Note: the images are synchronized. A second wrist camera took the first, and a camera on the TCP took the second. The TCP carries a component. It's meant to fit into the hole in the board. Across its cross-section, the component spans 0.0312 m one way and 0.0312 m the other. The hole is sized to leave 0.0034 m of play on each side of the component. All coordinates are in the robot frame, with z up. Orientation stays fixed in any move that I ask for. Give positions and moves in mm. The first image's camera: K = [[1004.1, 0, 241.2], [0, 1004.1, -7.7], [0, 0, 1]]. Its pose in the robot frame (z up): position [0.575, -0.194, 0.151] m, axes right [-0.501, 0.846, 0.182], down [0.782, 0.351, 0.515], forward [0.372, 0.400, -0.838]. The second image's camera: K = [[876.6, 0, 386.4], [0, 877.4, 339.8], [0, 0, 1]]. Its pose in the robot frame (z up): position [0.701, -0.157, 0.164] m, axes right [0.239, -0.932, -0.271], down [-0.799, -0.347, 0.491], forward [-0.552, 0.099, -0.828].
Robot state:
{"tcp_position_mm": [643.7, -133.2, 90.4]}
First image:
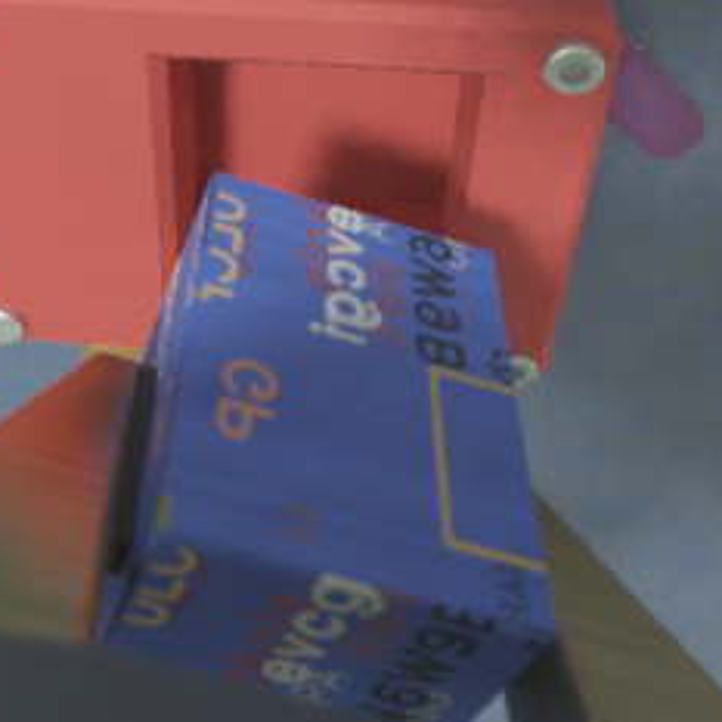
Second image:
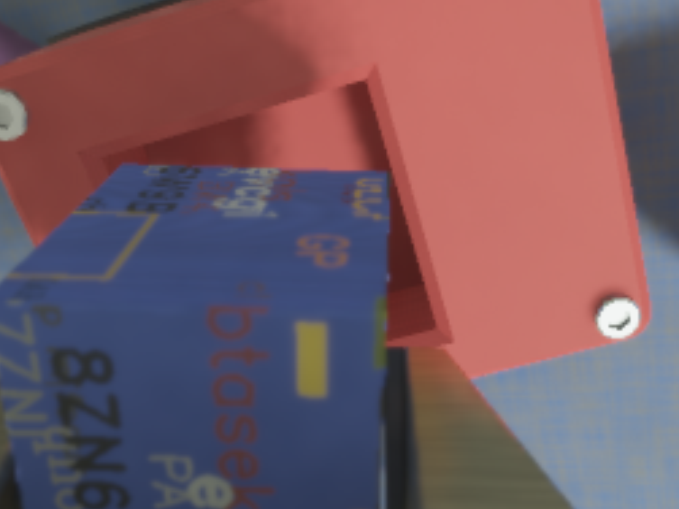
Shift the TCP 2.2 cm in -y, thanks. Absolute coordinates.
[643.7, -155.2, 90.4]
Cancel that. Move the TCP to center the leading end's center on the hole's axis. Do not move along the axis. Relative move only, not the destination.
[-1.1, -0.1, 0.1]
